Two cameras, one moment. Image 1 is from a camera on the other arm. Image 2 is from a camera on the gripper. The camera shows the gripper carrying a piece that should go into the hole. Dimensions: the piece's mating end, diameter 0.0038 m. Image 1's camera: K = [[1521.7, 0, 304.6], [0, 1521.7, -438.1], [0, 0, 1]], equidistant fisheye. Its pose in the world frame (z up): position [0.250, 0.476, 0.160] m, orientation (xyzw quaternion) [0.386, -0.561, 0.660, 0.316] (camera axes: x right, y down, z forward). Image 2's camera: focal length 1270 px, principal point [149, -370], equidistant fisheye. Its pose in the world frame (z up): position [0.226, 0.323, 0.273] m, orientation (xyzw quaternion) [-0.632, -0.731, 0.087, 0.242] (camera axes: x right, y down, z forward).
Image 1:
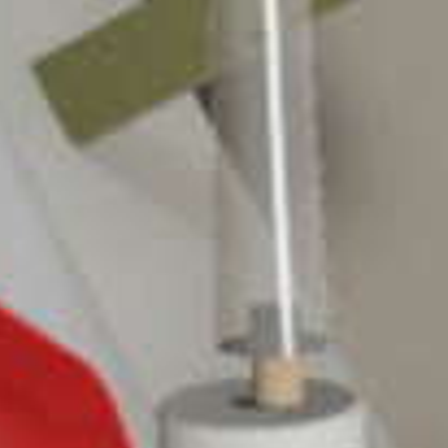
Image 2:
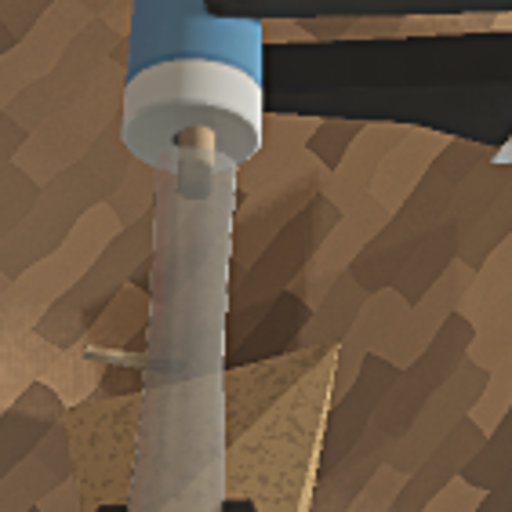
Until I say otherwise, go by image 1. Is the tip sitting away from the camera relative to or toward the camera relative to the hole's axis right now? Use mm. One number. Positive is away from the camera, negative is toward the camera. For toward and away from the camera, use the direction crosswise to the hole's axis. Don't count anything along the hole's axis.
-0.4
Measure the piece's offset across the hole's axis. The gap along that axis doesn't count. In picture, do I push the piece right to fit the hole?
No
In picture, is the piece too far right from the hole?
Yes
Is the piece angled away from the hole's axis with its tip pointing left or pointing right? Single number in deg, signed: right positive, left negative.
0
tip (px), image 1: [278, 399]
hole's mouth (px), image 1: [258, 401]
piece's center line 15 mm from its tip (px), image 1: [269, 214]
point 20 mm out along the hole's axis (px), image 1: [245, 153]
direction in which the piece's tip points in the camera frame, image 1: [0.04, 0.96, -0.28]
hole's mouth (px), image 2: [191, 139]
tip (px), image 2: [197, 134]
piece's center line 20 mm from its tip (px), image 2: [188, 291]
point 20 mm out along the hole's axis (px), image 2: [183, 295]
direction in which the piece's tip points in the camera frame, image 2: [0.07, -0.56, 0.83]
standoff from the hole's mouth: 0.2 mm
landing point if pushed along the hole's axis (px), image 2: [197, 133]
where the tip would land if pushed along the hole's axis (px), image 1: [278, 401]
